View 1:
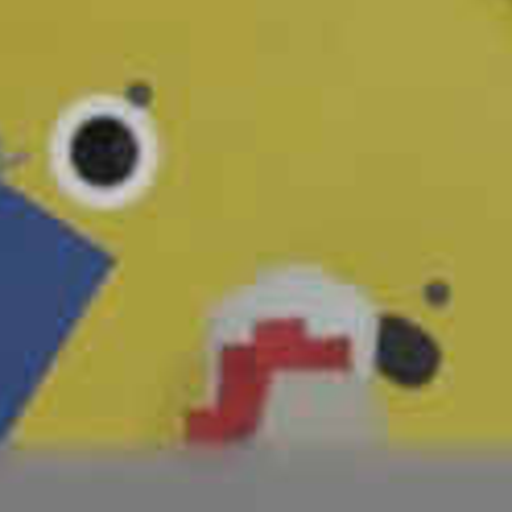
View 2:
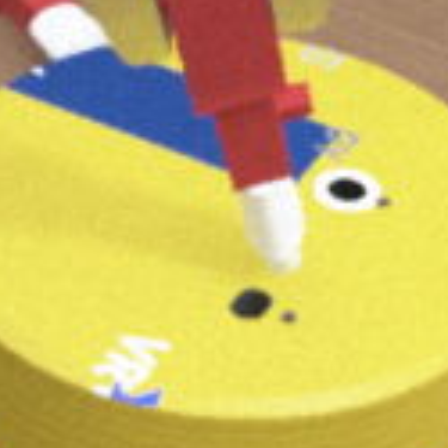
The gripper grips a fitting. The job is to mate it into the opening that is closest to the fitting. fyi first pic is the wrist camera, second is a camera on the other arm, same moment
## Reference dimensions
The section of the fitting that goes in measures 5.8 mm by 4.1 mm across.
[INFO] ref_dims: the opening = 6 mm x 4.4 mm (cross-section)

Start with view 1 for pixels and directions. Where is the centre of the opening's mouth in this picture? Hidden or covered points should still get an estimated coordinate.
[400, 351]
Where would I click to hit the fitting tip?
[292, 289]
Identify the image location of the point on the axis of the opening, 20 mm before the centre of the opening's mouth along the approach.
[340, 377]
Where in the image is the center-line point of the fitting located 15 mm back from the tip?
[290, 365]
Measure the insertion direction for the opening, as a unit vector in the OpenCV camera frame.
[0.23, -0.04, 0.97]
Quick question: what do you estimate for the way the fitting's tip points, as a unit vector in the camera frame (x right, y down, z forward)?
[0.00, -0.32, 0.95]
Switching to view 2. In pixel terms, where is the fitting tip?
[282, 256]
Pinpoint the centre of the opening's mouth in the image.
[251, 304]
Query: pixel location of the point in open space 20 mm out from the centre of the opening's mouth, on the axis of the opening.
[269, 165]
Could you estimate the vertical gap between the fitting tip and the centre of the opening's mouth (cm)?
0.10 cm
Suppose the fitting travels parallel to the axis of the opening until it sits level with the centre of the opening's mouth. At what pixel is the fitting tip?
[281, 263]
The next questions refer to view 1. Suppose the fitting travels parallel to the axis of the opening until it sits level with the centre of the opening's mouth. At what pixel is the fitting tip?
[296, 288]
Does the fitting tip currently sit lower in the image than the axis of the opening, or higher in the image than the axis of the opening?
Higher
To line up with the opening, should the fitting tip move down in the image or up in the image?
Down
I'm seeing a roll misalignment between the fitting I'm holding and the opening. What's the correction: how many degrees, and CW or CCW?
35.2° CW
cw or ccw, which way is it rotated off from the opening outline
ccw
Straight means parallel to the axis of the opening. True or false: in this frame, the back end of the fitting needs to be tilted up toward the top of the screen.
True
